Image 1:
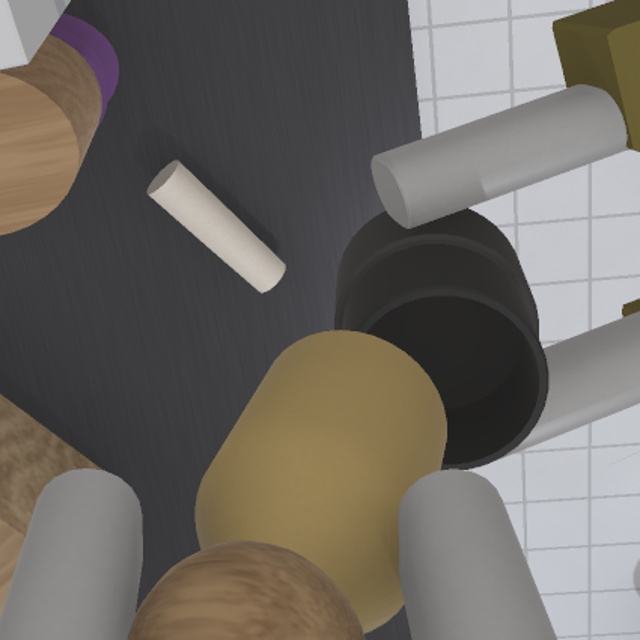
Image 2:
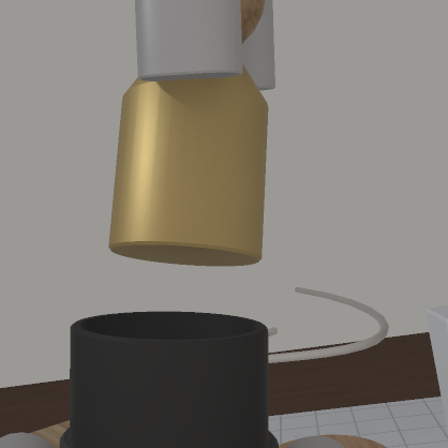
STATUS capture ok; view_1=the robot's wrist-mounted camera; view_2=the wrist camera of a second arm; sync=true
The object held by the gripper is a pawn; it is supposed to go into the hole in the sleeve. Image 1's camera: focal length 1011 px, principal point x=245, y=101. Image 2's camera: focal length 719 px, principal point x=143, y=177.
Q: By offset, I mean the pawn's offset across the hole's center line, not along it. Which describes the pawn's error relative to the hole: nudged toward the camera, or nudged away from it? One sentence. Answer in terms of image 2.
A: It's nudged away from the camera.

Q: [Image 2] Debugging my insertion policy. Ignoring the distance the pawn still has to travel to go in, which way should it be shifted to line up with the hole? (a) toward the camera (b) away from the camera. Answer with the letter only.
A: a

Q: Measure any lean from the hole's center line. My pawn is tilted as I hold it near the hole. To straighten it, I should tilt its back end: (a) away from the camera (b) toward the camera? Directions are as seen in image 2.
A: b

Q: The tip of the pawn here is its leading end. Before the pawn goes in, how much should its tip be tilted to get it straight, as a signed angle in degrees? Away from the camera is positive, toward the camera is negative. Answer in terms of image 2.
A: +10°

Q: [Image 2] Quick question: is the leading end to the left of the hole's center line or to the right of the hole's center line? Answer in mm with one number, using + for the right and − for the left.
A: 3

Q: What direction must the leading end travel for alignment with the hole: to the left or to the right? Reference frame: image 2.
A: Left

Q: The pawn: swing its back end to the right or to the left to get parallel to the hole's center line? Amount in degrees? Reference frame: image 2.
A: 4° left

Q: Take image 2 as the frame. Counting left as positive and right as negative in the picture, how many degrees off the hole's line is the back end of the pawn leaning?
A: -4°
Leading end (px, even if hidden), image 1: x=351, y=417
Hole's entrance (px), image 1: x=444, y=381
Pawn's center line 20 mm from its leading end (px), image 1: x=319, y=495
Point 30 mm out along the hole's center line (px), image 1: x=463, y=503
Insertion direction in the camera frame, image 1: [0.11, -0.23, 0.97]
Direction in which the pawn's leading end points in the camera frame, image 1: [0.30, -0.20, 0.93]
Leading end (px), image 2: x=184, y=256
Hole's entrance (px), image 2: x=168, y=324
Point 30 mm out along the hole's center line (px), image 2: x=168, y=137
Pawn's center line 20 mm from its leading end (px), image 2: x=191, y=149
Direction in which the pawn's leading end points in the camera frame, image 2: [-0.08, 0.97, -0.23]
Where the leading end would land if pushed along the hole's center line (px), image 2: x=184, y=312
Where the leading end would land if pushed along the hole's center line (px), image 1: x=352, y=382

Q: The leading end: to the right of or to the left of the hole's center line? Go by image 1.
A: Left
